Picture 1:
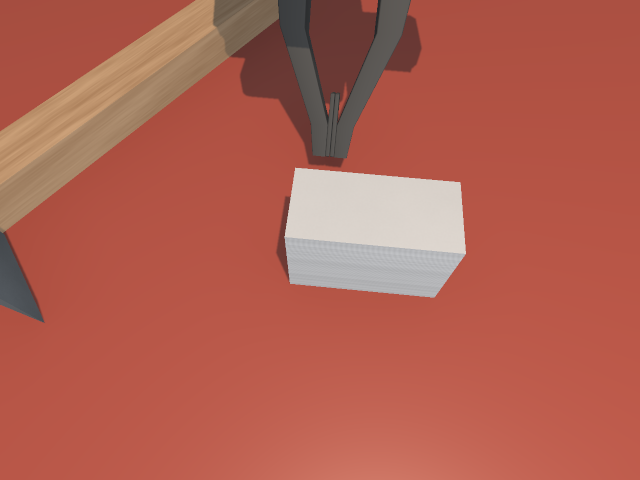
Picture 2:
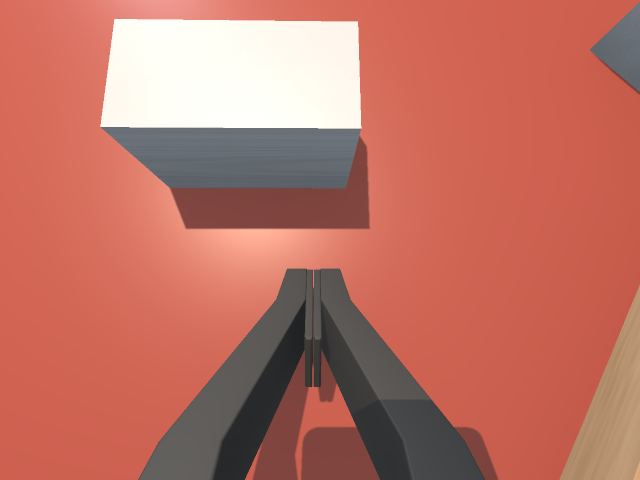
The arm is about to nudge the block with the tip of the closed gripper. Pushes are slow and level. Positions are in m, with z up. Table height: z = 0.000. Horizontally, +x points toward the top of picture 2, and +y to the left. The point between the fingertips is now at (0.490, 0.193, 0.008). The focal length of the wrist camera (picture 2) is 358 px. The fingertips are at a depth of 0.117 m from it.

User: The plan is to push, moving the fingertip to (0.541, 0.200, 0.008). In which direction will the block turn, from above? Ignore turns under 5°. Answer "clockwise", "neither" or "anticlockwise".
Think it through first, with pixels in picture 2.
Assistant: The push goes from (313, 291) to (294, 146).
In picture 2, it goes mostly up.
The center of mass is at (249, 117). Projected to the push's height, it's at (256, 139).
The push's line passes right of the center of mass.
Pushing up, right of the center of mass, turns it counterclockwise.
Answer: anticlockwise
